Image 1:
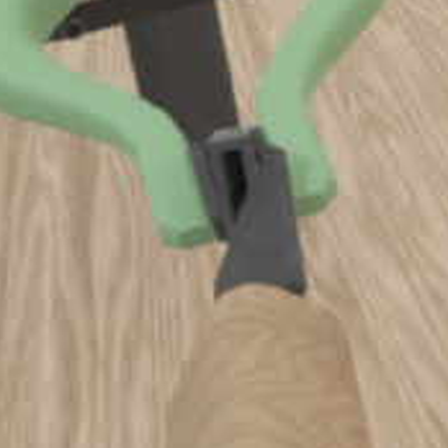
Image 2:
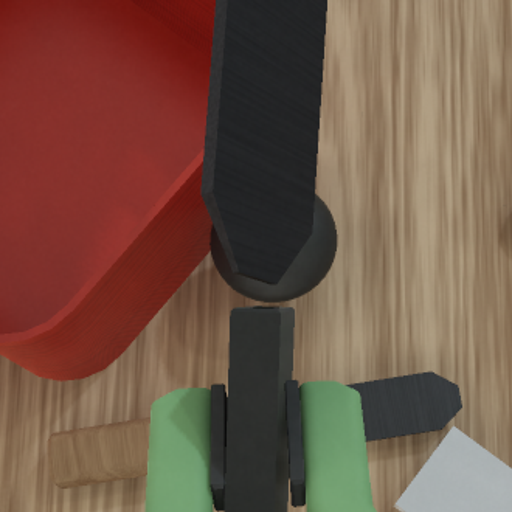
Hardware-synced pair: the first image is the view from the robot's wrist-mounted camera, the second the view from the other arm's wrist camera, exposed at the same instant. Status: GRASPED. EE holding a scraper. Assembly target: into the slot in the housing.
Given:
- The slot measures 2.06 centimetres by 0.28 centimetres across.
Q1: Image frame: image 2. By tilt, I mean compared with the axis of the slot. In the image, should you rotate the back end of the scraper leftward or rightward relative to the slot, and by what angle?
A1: Leftward, 2°

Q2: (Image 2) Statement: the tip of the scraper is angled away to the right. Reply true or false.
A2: false

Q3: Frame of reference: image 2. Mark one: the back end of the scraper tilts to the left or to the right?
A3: right

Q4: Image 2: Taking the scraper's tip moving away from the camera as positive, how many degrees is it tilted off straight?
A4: -10°

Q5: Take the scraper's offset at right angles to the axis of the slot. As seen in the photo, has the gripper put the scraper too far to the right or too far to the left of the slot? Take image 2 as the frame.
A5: It has put it too far to the left.

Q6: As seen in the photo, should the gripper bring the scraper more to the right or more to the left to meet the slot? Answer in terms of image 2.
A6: It should bring it more to the right.

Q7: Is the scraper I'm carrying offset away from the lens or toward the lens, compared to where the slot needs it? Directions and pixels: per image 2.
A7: It's offset toward the lens.
